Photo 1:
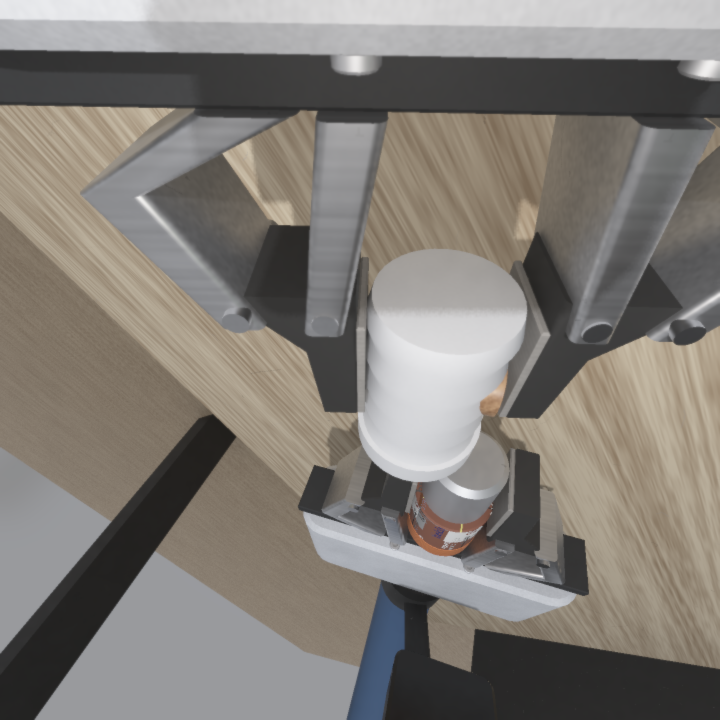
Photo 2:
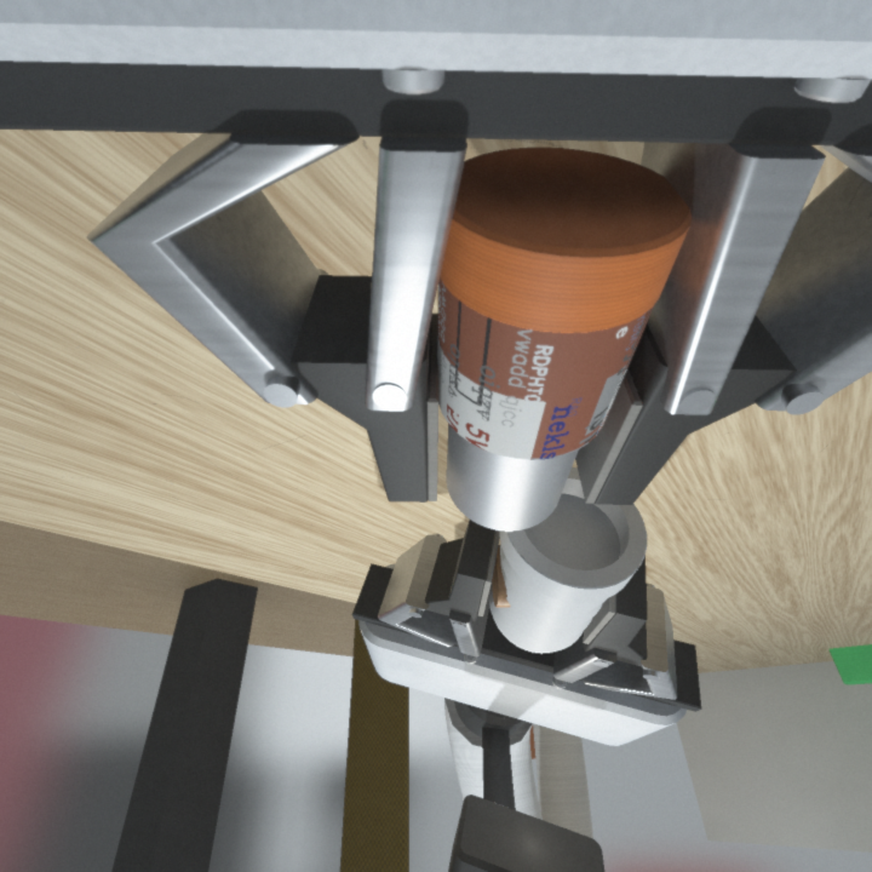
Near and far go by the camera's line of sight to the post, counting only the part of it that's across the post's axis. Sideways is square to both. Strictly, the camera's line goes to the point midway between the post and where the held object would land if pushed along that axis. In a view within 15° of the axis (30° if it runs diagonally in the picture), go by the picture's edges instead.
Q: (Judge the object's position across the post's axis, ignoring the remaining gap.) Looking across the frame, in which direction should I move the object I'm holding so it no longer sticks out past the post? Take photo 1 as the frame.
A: To the right.
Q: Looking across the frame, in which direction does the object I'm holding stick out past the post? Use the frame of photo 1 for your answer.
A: To the left.
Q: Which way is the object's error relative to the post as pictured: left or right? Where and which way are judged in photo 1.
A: Left
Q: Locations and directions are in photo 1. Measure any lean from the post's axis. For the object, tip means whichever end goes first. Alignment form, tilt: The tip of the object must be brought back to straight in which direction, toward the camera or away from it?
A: The tip must be brought back 2° toward the camera.
